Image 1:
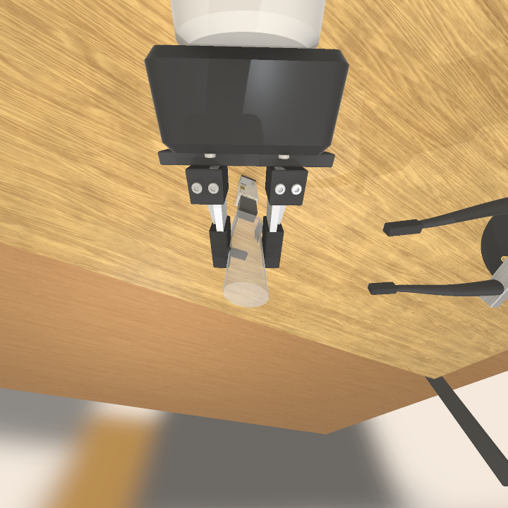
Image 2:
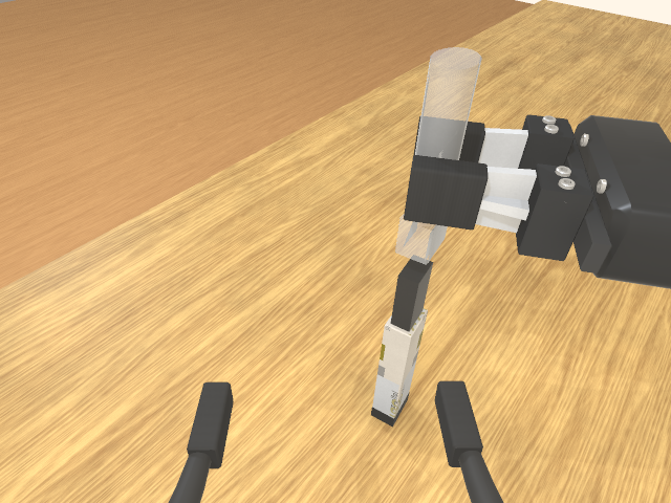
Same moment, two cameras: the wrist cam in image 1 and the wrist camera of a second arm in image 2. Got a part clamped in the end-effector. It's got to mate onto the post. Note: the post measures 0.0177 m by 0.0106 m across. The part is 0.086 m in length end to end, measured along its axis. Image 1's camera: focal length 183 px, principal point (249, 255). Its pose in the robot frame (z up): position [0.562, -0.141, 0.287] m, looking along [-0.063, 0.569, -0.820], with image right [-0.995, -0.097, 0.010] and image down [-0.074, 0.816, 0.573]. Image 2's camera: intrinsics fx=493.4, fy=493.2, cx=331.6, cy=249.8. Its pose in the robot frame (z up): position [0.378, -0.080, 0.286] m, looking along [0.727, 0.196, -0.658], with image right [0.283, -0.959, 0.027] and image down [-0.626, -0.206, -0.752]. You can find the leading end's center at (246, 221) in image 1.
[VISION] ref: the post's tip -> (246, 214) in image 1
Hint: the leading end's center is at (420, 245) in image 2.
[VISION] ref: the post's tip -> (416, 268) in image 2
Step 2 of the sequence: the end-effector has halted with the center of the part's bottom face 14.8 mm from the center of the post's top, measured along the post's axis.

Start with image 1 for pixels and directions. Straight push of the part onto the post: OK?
Yes. It's lined up and straight, so push it straight on.
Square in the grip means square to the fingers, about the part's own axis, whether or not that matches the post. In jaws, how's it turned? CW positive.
+19.3°
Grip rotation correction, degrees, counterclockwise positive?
+19.3°
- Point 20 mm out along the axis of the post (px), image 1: (246, 224)
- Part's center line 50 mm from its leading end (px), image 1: (246, 254)
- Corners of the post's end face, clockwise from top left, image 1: (239, 206), (257, 212), (253, 222), (236, 216)
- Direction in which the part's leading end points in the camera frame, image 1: [-0.01, -0.57, 0.82]
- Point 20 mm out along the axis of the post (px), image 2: (422, 236)
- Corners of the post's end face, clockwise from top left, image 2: (413, 254), (433, 262), (418, 283), (398, 275)
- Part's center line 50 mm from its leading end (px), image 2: (438, 149)
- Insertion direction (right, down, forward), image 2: [-0.03, 0.75, 0.66]
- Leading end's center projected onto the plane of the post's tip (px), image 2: (415, 268)
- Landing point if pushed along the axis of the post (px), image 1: (246, 215)
